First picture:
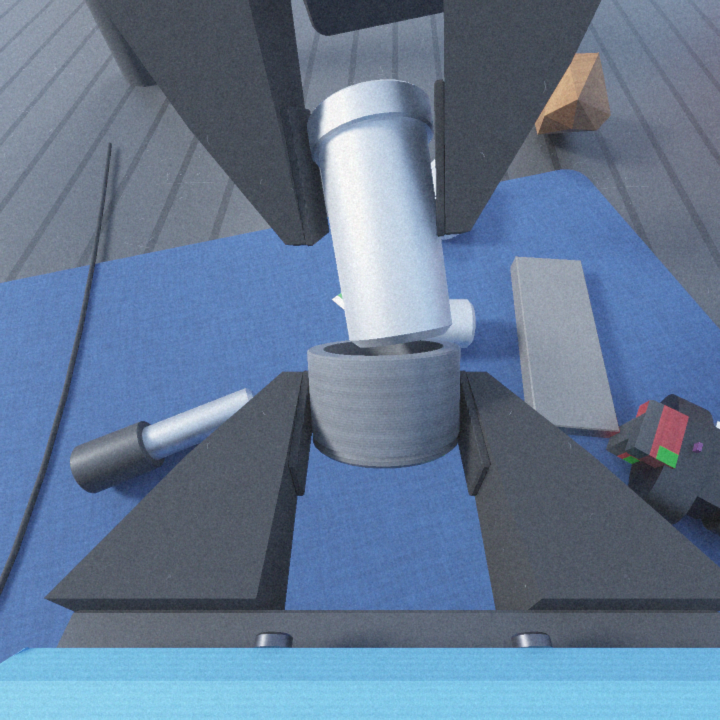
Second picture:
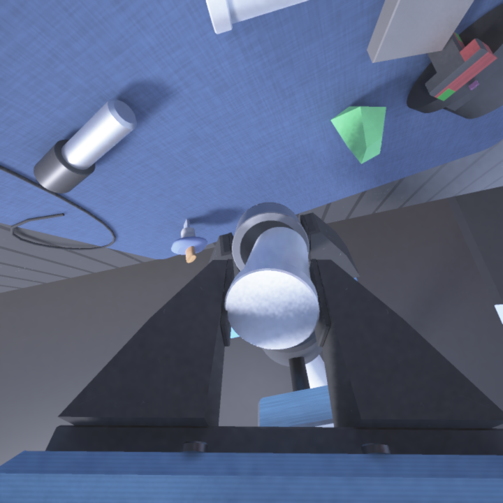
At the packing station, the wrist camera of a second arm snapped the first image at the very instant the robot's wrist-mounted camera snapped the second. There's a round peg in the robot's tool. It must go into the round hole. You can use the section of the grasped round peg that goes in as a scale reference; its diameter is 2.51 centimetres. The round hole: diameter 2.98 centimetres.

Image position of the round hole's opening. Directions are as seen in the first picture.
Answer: x=382, y=346

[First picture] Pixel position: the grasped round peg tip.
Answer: x=401, y=339

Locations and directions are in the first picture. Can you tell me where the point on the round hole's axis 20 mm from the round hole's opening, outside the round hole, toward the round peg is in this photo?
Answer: x=380, y=263

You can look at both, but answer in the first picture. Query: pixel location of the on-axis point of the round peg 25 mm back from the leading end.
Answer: x=385, y=235

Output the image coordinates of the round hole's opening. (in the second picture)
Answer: x=270, y=250

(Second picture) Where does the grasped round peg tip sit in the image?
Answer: x=280, y=251

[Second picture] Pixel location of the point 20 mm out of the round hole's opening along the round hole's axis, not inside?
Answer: x=272, y=268

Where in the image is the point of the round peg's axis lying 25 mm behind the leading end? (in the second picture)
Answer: x=276, y=274

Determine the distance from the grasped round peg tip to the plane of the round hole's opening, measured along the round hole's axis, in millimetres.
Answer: 2

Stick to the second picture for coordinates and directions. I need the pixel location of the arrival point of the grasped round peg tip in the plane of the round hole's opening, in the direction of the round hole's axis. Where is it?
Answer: x=280, y=249

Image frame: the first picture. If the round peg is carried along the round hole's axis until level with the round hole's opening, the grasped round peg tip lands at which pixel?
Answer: x=401, y=346

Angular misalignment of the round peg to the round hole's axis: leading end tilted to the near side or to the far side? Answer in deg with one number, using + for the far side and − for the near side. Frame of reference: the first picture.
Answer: -2

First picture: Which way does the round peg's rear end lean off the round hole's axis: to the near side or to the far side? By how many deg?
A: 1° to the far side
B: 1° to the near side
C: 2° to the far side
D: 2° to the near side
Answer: C

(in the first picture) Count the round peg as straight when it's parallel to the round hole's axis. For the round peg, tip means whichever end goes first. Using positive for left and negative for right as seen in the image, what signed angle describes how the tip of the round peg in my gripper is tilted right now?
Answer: -8°

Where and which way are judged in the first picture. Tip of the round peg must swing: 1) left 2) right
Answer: 1

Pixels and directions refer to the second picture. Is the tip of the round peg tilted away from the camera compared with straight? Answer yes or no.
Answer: yes
